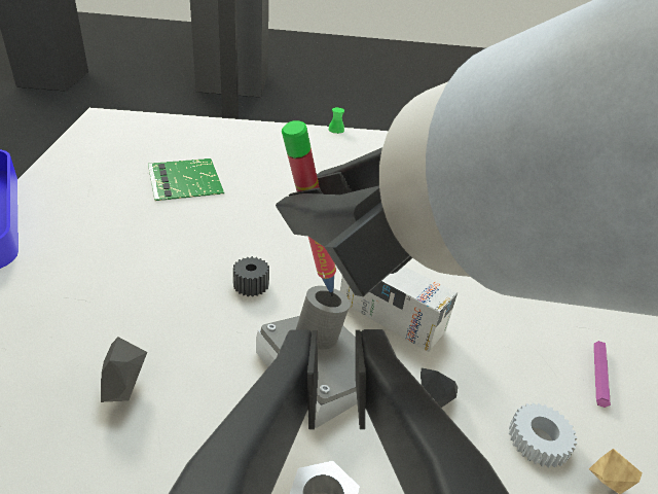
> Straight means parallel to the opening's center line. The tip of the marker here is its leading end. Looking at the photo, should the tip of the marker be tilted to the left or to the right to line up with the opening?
To the left.
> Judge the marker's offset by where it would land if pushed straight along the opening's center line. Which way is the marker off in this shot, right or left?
It's off to the right.
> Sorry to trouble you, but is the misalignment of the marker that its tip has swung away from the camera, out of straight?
Yes
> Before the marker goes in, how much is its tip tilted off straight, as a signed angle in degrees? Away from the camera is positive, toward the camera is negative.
+27°
